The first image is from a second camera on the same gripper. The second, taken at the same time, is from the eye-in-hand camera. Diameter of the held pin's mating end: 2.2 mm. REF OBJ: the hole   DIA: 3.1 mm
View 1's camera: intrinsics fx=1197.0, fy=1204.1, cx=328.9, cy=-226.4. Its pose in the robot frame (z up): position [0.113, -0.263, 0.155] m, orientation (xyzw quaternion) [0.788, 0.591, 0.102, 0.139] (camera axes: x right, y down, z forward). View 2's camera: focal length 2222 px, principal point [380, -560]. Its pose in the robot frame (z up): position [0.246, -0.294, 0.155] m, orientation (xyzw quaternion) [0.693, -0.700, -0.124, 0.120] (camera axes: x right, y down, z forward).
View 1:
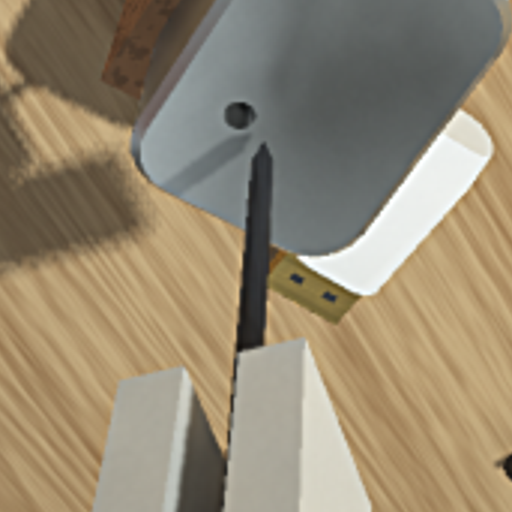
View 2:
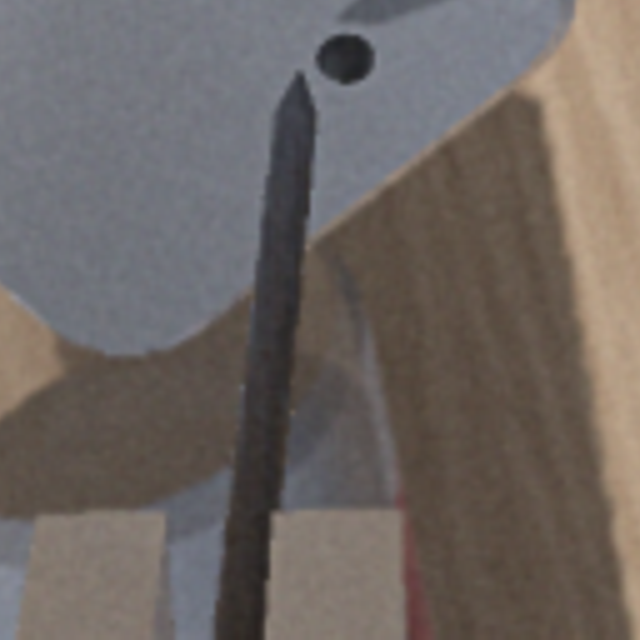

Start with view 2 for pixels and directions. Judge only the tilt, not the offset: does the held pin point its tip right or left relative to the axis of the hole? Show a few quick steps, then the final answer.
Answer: Tip at [300, 73]
30 mm back along its center line: [245, 590]
If it were straight, that would be at [269, 563]
The difference has a component of 22.3 px left
At about 26.83 px/mm, that's 22.3 / 26.83 = 0.8 mm
Its rear end leans asin(0.8 / 30) = 2° that way, so its tip points right
=> right

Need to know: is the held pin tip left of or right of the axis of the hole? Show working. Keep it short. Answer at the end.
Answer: Tip at [300, 73], hole at [345, 59]
Gap along the axis ≈ 3.1 mm
Pushed straight in, it lands at [302, 35]
Its miss has a component of 44.5 px left
Scale that way ≈ 19.5 px/mm
Offset = 44.5 / 19.5 = 2.3 mm
=> left

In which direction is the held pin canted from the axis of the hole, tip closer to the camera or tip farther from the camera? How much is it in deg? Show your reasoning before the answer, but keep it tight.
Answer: If it were straight, the held pin would be seen about 36° from end-on
It's seen about 39° from end-on
Its rear end leans 39 - 36 = 3° farther from the camera, so its tip points closer to the camera
=> 3° closer

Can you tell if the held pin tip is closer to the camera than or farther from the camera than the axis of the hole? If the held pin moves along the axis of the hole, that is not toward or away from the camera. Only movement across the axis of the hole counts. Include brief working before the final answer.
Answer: View 2: tip at [300, 73], hole at [345, 59]
View 1: tip at [263, 142], hole at [239, 115]
Let g be the gap along the axis, d the offset away from view 2's camera, and s the offset to the right in view 2
s ≈ -2.3 mm
In view 2 it looks 0.7 mm out along the axis: 0.58 g + 0.81 d + 0.01 s = 0.7
In view 1 it looks 2.2 mm out along the axis: 0.59 g - 0.76 d + 0.28 s = 2.2
Solving: g = 3.1 mm, d = -1.3 mm
=> closer
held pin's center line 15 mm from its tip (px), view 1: [256, 251]
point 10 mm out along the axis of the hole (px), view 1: [230, 185]
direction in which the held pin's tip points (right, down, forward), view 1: [-0.01, -0.29, 0.96]
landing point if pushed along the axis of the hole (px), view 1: [265, 122]

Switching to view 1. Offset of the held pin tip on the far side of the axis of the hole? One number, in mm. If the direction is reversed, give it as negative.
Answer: +0.5

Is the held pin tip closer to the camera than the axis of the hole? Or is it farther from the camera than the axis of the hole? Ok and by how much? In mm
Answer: 0.5 mm farther
